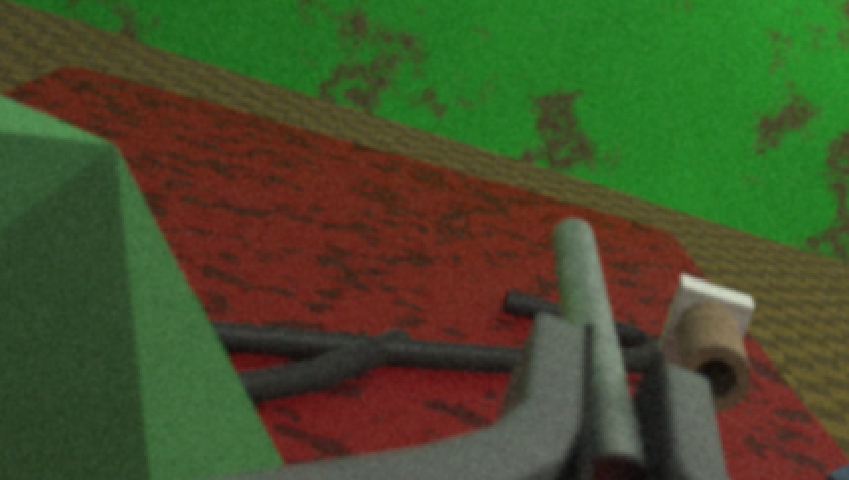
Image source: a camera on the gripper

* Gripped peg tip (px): (572, 238)
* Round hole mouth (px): (715, 379)
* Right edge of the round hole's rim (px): (737, 378)
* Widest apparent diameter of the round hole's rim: 43 px
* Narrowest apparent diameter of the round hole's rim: 40 px
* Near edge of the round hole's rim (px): (715, 358)
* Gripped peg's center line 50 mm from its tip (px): (606, 433)
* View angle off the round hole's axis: 20.1°
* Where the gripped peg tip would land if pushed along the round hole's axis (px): (574, 228)

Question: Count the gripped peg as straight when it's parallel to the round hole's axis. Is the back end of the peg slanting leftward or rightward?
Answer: It slants rightward.

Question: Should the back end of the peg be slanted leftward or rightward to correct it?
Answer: It should be slanted leftward.

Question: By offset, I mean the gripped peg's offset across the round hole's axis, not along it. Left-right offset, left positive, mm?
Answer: 17 mm

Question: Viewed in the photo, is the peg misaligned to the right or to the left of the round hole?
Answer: Left

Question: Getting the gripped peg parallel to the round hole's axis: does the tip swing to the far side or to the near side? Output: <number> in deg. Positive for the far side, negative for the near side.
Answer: 5.3

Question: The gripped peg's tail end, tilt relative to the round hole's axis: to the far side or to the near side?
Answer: Far side

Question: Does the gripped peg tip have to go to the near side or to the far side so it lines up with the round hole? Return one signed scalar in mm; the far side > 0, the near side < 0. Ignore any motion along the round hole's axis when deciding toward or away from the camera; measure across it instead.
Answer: 20
